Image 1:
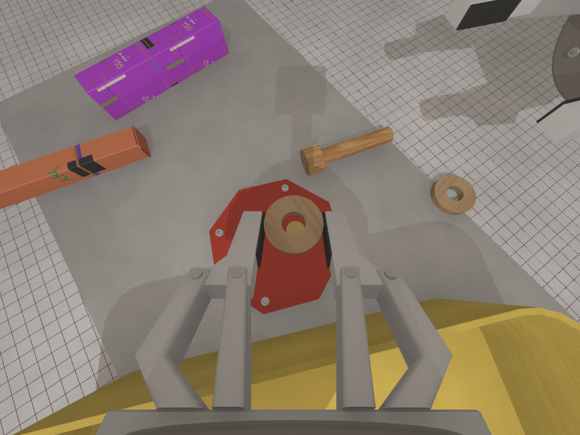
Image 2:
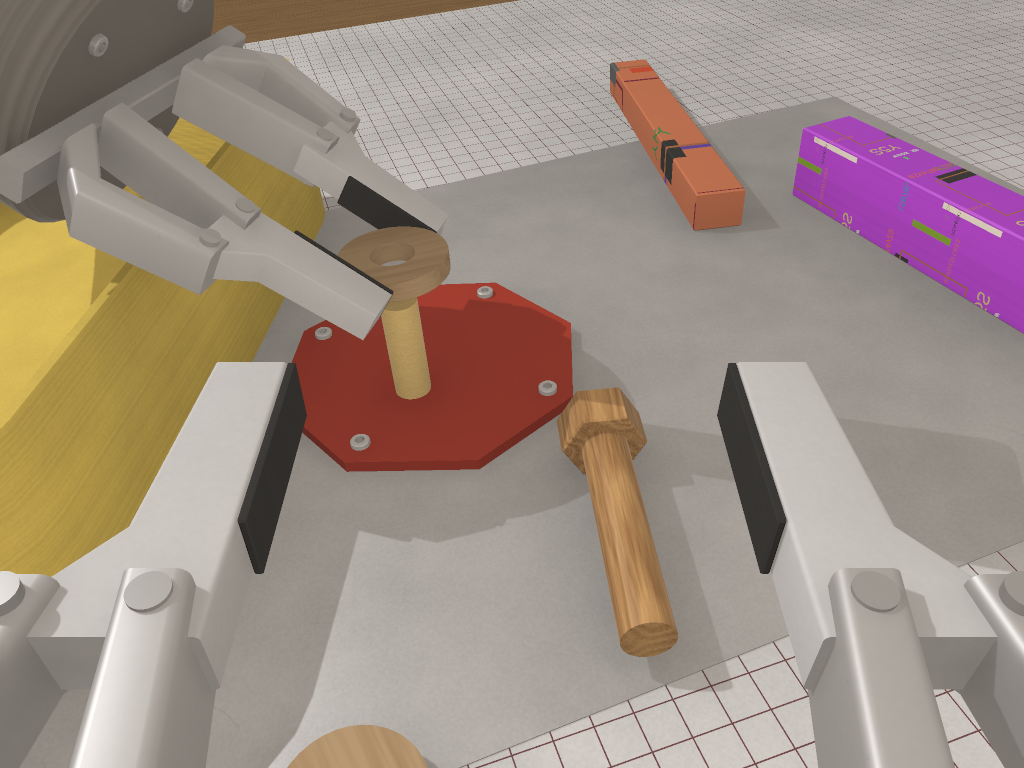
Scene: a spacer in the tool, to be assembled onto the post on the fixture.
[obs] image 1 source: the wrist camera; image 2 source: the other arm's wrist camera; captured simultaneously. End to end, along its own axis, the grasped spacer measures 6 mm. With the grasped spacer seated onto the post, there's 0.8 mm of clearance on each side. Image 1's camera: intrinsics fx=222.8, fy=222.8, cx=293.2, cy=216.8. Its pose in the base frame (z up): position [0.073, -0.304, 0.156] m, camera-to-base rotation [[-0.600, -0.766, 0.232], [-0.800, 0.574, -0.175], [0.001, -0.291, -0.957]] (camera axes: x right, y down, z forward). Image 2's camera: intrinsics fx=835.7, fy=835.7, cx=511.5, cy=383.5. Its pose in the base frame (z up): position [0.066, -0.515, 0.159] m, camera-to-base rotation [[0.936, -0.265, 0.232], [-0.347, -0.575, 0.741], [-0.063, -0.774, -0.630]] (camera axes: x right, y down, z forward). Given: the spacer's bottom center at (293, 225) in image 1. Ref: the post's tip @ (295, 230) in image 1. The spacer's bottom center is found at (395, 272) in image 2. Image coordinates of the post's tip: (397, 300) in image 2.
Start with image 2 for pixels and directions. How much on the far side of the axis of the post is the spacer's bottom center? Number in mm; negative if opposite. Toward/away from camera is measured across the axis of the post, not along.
0.9
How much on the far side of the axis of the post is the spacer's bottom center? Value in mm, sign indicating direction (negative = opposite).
0.9
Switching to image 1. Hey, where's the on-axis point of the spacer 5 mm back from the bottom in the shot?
(293, 223)
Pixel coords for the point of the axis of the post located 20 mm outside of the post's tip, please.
(296, 220)
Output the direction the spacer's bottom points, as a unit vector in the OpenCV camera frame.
[0.00, 0.29, 0.96]
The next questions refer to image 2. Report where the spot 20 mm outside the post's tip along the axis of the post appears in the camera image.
(386, 235)
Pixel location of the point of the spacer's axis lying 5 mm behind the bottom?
(392, 255)
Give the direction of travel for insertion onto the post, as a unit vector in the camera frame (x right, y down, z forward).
[0.06, 0.77, 0.63]
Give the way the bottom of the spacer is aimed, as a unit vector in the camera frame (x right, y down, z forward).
[0.06, 0.77, 0.63]
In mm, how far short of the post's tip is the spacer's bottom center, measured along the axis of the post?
8.3 mm
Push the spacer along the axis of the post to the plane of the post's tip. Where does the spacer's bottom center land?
(400, 298)
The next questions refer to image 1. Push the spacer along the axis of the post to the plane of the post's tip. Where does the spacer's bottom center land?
(293, 229)
